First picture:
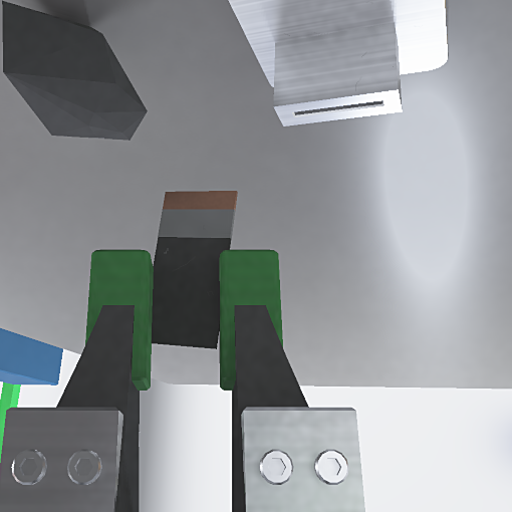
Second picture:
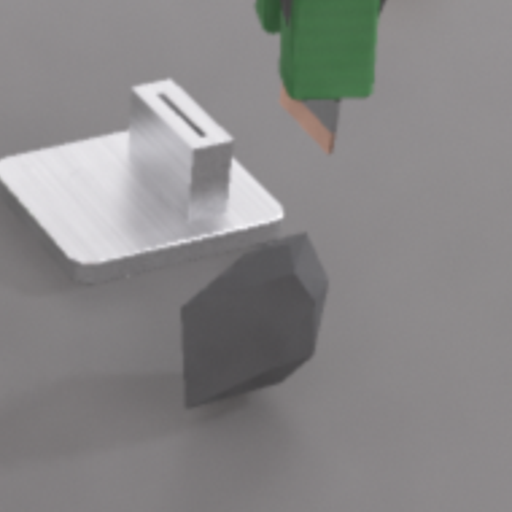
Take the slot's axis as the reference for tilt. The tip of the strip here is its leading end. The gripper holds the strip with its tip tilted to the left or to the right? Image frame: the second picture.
The tip is tilted to the left.

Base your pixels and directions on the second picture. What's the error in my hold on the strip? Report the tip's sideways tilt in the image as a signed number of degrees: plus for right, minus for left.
-3°

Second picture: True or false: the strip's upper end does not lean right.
false

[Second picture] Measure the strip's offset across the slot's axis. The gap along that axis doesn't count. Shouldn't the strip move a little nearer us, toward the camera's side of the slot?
No

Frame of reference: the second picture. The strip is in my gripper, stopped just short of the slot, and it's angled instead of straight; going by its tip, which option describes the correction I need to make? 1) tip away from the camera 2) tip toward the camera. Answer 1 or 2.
2

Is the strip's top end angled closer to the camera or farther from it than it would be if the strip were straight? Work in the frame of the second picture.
It's angled closer to the camera.

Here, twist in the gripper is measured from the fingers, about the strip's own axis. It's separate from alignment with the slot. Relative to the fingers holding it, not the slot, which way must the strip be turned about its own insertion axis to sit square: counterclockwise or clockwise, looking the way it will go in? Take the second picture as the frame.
Clockwise

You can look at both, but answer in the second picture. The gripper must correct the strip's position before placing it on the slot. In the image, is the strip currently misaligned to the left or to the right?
To the right

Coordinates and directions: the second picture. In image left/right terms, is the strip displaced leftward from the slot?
No
